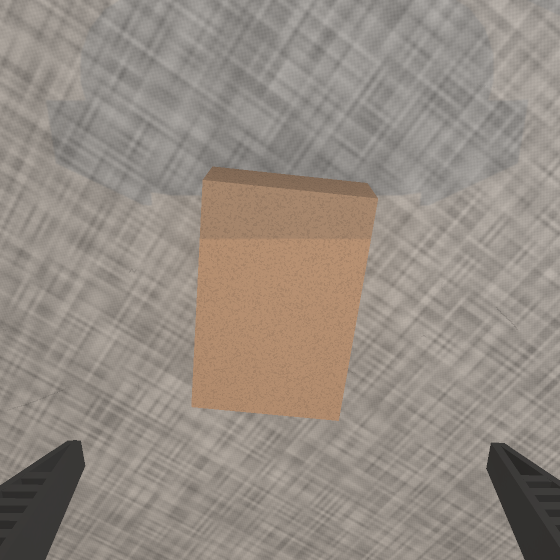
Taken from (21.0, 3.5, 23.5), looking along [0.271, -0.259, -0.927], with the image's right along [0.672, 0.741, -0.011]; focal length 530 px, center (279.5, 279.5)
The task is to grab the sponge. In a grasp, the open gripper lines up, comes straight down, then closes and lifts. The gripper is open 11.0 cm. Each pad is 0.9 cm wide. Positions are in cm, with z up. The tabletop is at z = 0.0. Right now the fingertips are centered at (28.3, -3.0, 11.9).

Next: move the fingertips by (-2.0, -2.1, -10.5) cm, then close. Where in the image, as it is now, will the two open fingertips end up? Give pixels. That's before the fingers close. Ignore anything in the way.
(100, 294) and (342, 295)

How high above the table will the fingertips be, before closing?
1.4 cm

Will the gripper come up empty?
Yes.
